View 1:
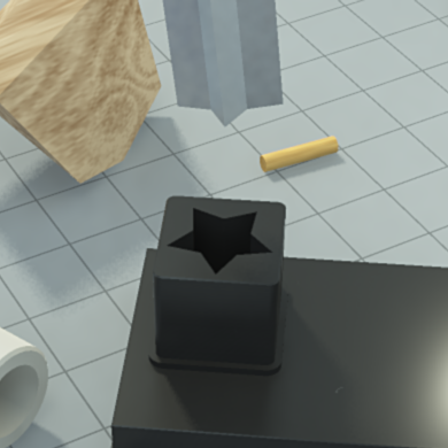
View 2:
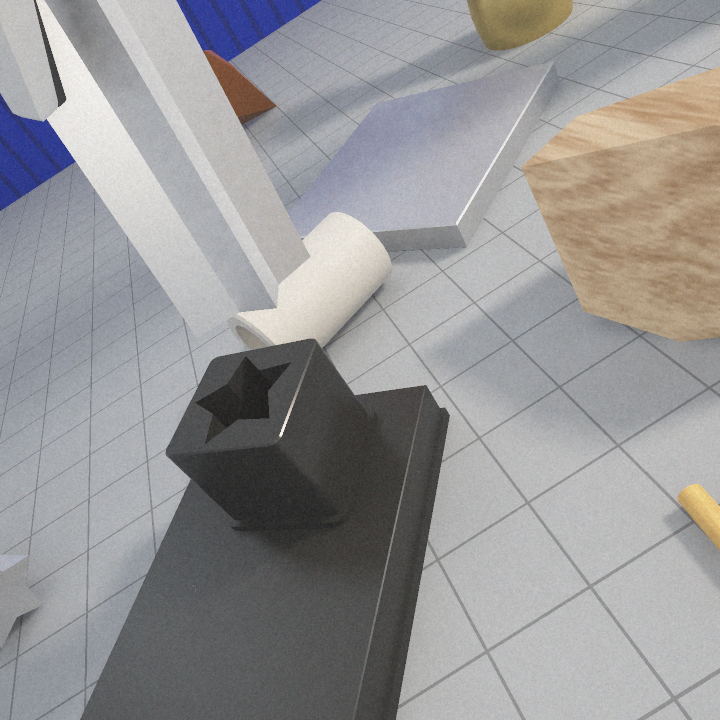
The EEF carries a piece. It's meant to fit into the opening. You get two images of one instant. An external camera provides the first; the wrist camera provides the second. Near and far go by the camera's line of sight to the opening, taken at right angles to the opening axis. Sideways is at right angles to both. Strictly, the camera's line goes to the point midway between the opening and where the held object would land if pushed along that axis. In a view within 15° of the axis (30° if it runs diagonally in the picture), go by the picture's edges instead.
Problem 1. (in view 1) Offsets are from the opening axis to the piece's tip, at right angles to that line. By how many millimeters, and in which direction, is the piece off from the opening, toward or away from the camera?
23 mm away from the camera
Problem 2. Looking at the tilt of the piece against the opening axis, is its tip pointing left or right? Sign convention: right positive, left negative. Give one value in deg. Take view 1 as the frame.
6
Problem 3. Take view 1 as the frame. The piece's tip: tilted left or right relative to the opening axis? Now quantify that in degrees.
right, 6 degrees
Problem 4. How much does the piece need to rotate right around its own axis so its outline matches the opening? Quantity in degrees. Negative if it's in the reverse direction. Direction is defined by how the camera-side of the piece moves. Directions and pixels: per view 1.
2
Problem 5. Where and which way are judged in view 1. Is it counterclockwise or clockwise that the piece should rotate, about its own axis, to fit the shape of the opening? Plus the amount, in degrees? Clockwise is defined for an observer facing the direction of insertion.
counterclockwise, 2 degrees
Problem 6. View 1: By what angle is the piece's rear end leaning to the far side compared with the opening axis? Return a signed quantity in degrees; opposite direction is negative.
2
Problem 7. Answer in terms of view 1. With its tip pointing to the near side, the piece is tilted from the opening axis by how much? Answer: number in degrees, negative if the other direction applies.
2
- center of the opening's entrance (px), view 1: x=221, y=237
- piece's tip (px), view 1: x=232, y=95
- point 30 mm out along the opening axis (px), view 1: x=222, y=148
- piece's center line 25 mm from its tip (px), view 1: x=223, y=11
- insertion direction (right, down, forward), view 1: [0.01, 0.67, 0.74]
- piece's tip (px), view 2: x=246, y=291
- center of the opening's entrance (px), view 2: x=240, y=395
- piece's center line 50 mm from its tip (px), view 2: x=103, y=54
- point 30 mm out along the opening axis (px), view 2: x=168, y=311
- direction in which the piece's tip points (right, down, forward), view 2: [0.40, 0.75, 0.53]
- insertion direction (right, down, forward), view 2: [0.44, 0.67, 0.60]
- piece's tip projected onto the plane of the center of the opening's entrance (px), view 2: x=316, y=385
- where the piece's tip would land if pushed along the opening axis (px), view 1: x=230, y=186
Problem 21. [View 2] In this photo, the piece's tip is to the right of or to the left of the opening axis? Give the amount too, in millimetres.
right, 16 mm
